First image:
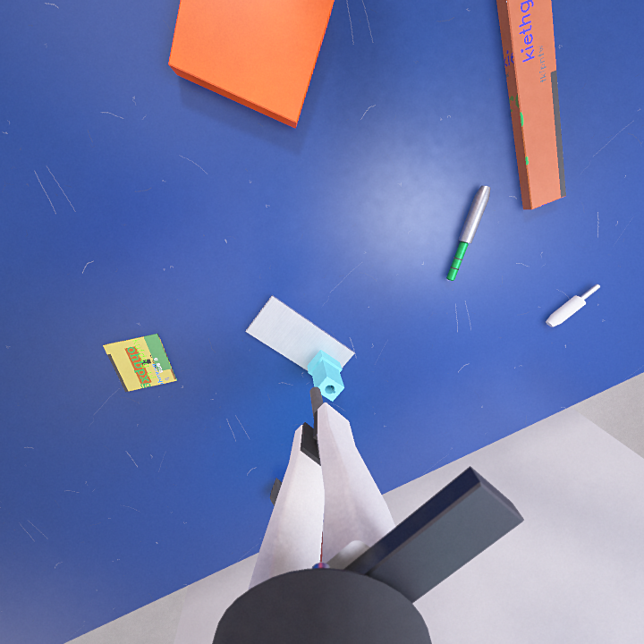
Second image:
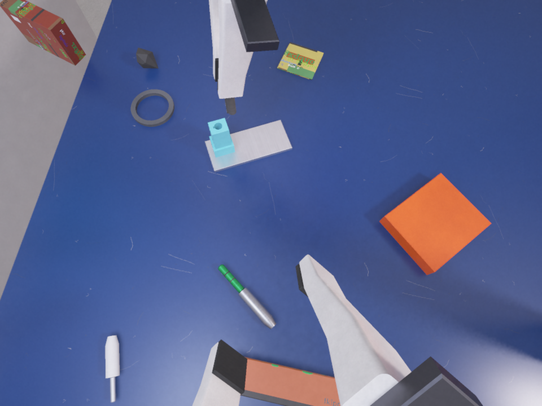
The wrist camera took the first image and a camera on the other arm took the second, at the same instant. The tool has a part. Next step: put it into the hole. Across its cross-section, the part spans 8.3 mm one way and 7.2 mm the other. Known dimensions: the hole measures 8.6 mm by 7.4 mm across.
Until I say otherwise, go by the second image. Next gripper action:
Roll the part 4 deg anticlockwise, as seen from its back end. Move the part 14.5 mm to the left and 2.3 mm nearer to the camera. Then slide it straight in.
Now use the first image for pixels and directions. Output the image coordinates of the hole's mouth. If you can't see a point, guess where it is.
(329, 389)
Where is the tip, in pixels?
(315, 391)
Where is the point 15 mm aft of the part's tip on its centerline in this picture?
(317, 405)
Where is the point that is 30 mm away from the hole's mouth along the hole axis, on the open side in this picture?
(336, 415)
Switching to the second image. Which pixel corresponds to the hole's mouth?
(218, 126)
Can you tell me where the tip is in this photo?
(232, 111)
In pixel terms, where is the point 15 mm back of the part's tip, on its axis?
(230, 100)
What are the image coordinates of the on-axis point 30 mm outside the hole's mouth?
(213, 106)
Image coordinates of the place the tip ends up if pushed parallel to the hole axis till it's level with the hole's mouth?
(233, 121)
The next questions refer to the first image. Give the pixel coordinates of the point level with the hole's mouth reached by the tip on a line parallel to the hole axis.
(313, 379)
